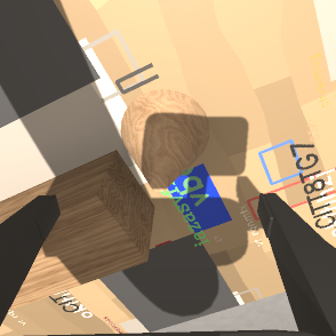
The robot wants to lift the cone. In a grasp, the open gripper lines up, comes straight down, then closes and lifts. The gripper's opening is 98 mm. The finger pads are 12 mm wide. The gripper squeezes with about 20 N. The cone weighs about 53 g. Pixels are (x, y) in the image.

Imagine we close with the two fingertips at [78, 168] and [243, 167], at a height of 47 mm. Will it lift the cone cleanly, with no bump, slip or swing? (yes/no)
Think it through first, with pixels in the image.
Way in: clear.
The fingers overlap it by 19 mm from their tips.
Width at the pads: 24 mm
Once gripped, the pads press on it about 25° from head-on.
Weight: about 53 g
Center of mass: [164, 144], 1 mm horizontally from the middle of where it's gripped
The pads can hold that.
Answer: yes
